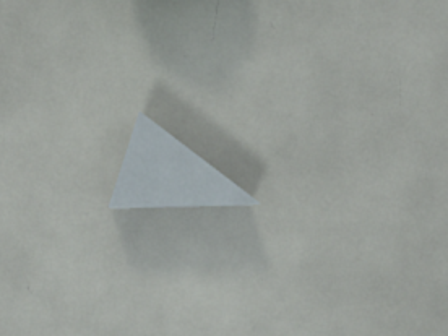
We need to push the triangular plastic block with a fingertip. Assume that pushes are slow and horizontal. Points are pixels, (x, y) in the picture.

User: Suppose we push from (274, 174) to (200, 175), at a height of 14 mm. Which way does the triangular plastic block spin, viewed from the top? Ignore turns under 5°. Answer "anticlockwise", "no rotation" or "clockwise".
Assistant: clockwise
